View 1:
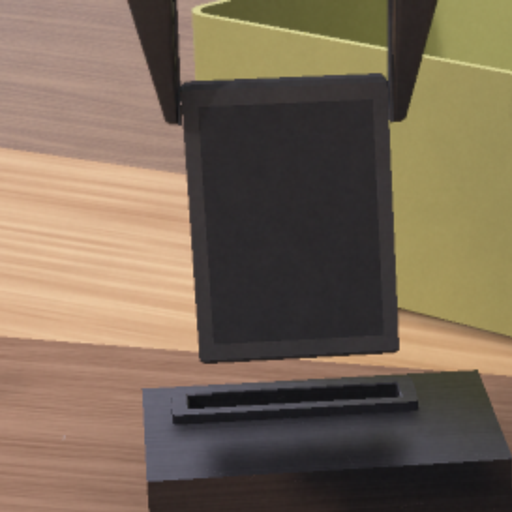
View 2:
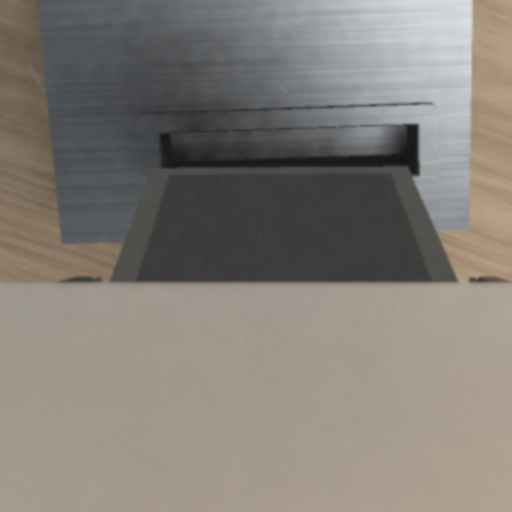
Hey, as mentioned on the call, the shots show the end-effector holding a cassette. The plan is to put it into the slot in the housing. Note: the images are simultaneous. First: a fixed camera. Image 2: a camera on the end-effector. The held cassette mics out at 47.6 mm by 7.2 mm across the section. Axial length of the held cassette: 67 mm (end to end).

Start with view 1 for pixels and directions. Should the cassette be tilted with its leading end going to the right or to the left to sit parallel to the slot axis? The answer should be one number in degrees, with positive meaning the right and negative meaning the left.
-1
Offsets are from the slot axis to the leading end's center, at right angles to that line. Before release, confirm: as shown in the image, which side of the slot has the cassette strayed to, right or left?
Right
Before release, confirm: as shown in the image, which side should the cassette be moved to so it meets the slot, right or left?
Left
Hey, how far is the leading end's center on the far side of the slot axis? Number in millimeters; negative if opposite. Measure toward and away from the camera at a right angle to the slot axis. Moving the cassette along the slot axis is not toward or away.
+3.7
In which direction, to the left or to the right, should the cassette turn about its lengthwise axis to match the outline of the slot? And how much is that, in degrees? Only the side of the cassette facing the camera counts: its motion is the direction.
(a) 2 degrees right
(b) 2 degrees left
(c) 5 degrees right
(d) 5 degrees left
a
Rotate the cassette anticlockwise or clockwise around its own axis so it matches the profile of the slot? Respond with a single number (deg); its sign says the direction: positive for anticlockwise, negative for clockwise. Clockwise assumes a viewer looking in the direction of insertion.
+2
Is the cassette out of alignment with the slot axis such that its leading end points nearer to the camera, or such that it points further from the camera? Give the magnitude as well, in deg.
4 degrees nearer
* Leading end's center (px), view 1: (299,355)
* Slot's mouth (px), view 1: (294,395)
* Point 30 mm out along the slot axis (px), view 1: (289,276)
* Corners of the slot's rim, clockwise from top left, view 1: (187,394), (396,382), (400,396), (188,408)
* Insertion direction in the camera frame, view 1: [-0.01, 0.93, 0.37]
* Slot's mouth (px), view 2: (289,154)
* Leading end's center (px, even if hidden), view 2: (280,184)
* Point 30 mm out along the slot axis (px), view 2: (290,195)
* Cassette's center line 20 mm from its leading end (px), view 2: (281,221)
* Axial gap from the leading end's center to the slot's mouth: 8.7 mm
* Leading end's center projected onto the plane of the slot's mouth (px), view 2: (280,172)
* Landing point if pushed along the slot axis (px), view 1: (301,389)
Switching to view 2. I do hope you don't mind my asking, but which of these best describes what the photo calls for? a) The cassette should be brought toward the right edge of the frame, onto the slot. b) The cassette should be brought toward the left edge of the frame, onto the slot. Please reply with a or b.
a
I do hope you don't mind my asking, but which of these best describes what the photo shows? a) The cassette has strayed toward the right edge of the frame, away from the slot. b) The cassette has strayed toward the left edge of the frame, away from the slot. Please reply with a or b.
b
